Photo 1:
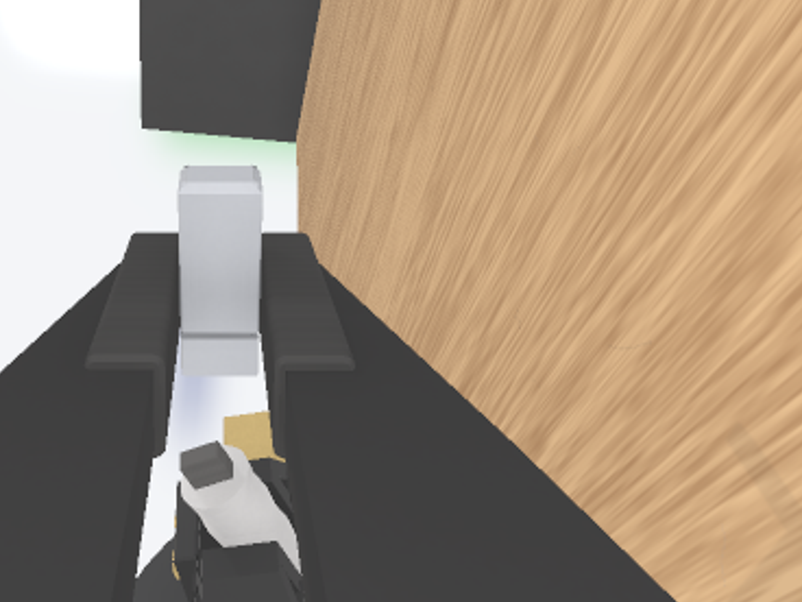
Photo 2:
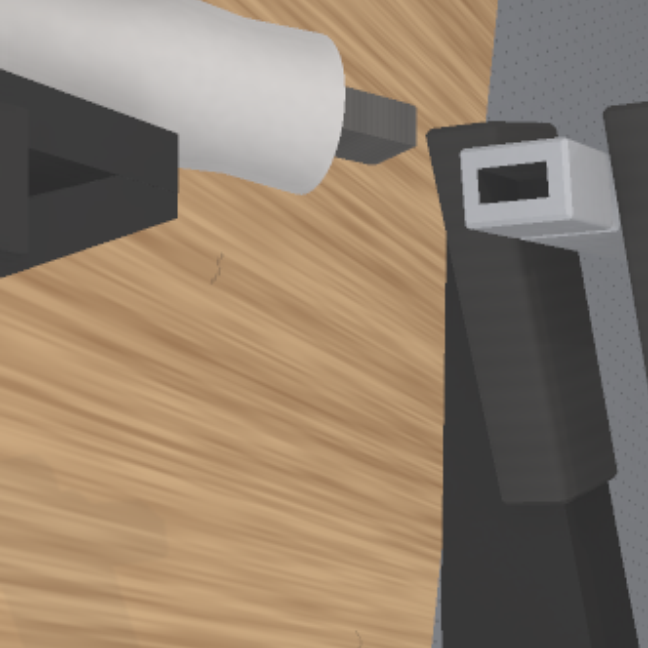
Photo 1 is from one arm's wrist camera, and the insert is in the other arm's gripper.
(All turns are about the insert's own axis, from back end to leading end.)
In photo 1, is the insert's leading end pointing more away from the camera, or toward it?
toward
